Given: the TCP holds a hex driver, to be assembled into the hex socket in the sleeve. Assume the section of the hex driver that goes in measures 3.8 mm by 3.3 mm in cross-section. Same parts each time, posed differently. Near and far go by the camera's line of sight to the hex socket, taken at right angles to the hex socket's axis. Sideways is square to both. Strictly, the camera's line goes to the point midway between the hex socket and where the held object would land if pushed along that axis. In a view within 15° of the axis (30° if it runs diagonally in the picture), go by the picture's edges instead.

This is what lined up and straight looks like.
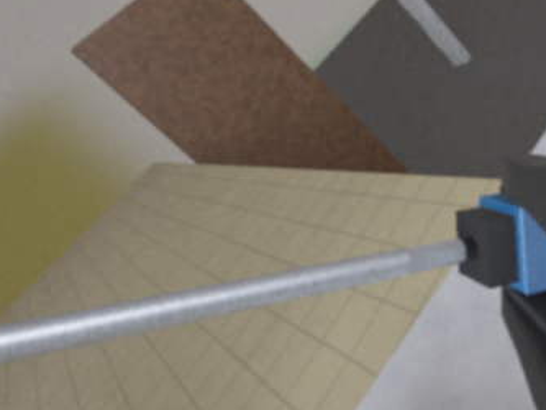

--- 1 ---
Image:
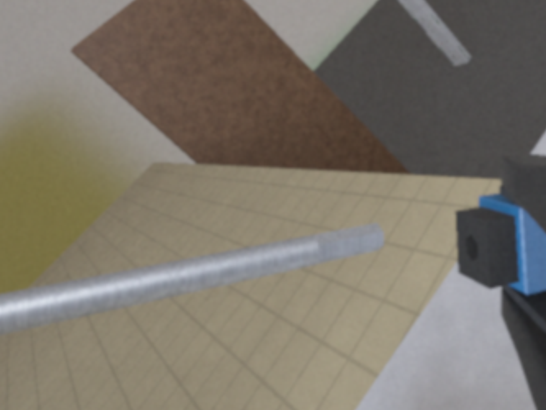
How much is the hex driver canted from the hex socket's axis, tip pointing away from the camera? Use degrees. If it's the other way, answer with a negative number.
4.9
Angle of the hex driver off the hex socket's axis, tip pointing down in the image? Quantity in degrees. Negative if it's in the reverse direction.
-1.6
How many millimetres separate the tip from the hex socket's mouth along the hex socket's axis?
17.0 mm

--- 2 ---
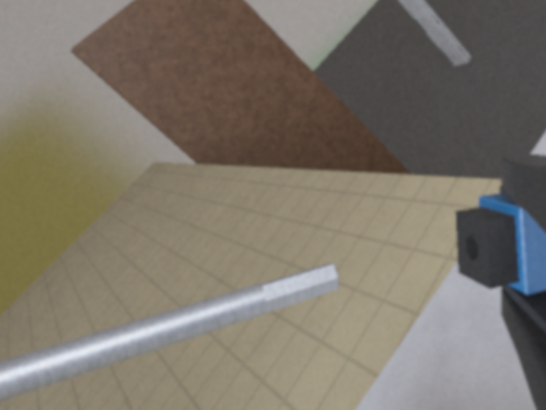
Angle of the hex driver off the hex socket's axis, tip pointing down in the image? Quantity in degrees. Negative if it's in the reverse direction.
-5.6
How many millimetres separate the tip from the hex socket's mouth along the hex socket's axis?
23.4 mm

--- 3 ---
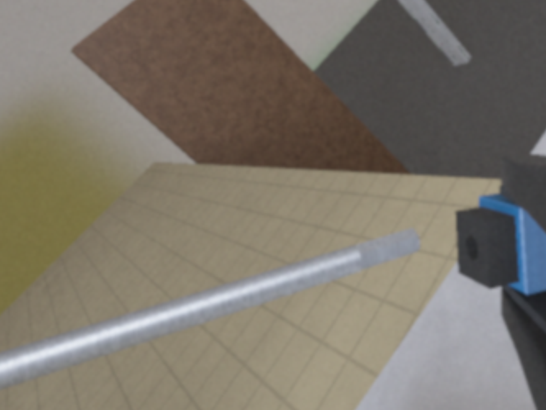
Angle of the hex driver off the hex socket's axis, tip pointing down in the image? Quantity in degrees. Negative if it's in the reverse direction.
-6.1
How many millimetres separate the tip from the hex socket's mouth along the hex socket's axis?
8.8 mm

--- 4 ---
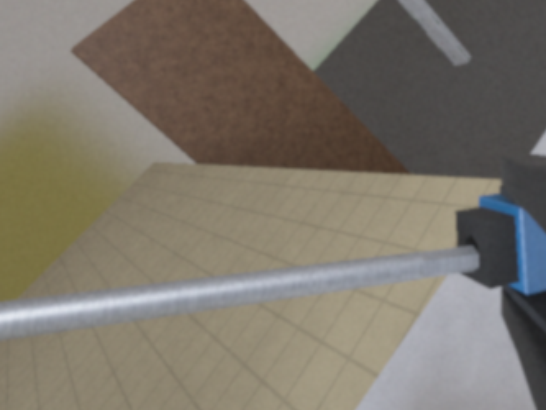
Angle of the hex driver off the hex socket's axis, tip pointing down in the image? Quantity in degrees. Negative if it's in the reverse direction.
3.5
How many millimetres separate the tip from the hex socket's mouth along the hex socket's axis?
0.5 mm
